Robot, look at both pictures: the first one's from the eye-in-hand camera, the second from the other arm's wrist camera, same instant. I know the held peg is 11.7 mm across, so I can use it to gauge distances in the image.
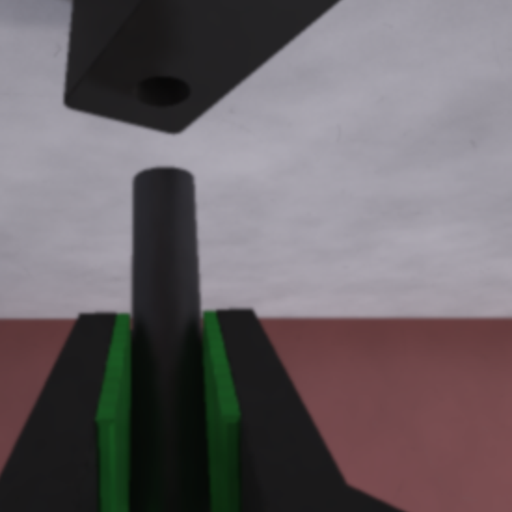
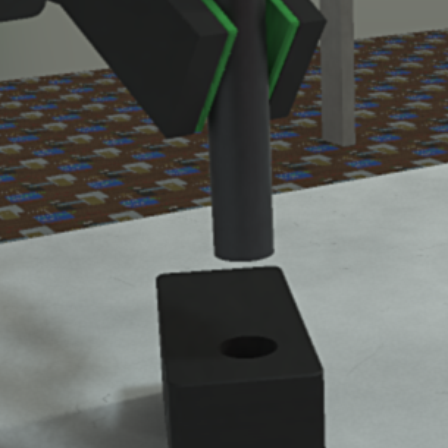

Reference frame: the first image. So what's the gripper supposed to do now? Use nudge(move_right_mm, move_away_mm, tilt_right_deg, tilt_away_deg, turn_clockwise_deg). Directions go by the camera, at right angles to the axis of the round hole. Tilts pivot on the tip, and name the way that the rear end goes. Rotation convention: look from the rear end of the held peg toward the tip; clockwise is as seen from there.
nudge(0.0, 0.0, 0, 0, 0)
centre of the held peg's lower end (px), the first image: (163, 179)
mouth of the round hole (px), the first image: (162, 92)
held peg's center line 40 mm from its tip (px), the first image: (168, 425)
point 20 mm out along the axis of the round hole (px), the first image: (163, 181)
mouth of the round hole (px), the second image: (247, 347)
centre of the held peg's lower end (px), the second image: (244, 252)
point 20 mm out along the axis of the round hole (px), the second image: (243, 250)
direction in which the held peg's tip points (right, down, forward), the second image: [0.03, 0.96, 0.28]
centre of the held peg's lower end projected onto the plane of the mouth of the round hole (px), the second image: (247, 347)
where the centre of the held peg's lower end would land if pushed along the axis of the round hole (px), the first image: (162, 92)
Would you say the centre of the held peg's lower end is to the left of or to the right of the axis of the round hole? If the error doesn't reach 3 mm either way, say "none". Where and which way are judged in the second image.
none
